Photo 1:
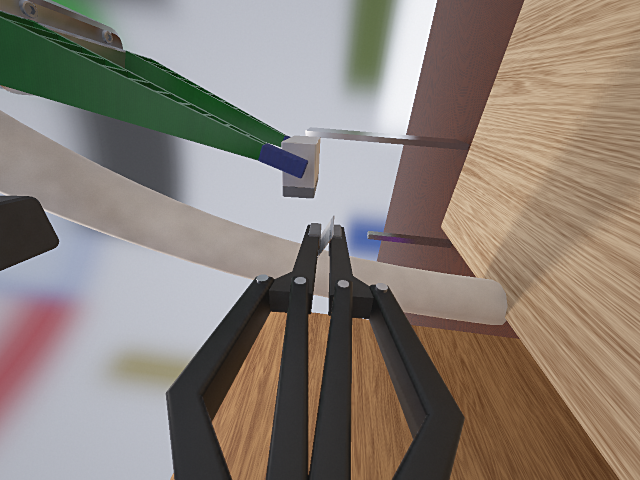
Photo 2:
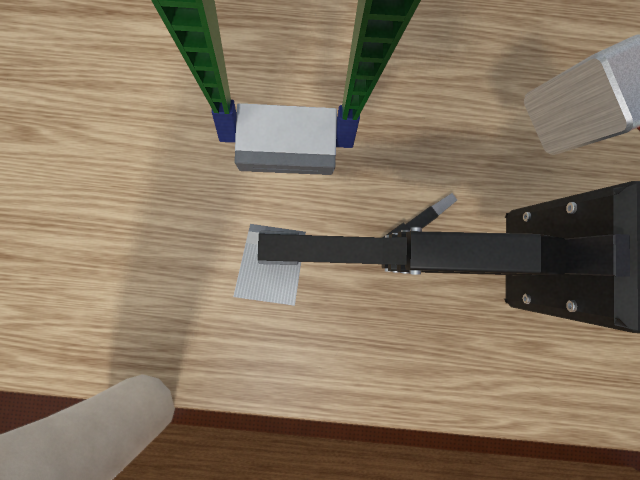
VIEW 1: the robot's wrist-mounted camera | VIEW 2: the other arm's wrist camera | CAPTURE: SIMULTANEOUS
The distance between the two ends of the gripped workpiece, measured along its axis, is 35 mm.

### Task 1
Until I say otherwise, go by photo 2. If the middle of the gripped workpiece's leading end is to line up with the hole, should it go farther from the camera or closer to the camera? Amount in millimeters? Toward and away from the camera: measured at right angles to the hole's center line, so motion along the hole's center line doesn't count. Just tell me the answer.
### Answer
19 mm closer

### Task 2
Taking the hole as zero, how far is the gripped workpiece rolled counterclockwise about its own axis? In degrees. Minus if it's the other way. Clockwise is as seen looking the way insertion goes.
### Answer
0

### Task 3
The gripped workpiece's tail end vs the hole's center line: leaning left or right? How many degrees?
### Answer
7° left

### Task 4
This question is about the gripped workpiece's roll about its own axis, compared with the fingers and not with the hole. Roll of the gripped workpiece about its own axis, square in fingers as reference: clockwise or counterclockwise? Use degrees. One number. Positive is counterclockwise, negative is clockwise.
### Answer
2

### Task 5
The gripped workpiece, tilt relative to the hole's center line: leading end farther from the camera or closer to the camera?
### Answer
farther

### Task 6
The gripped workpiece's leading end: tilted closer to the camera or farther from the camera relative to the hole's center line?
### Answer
farther

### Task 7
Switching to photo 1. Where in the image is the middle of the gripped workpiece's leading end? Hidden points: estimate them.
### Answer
(333, 225)

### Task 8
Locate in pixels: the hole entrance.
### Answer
(302, 186)

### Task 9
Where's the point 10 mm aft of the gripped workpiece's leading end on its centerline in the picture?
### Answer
(325, 237)

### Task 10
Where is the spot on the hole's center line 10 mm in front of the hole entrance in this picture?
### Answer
(302, 204)

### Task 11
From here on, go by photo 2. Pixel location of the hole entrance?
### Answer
(285, 169)

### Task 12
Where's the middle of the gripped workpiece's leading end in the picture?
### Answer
(278, 227)

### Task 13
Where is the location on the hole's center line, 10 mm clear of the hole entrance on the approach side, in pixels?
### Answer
(284, 193)

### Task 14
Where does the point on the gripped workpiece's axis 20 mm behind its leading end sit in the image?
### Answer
(270, 267)

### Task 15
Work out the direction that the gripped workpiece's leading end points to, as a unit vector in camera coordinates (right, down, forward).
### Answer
[0.11, -0.86, 0.50]

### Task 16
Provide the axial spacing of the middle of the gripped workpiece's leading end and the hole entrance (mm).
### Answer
23

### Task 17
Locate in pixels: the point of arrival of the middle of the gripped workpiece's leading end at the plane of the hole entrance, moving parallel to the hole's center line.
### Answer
(279, 178)

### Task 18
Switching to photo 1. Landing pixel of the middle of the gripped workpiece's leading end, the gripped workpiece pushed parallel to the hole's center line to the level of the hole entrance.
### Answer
(336, 187)

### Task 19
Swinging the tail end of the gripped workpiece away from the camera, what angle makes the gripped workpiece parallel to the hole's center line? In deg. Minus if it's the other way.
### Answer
-8
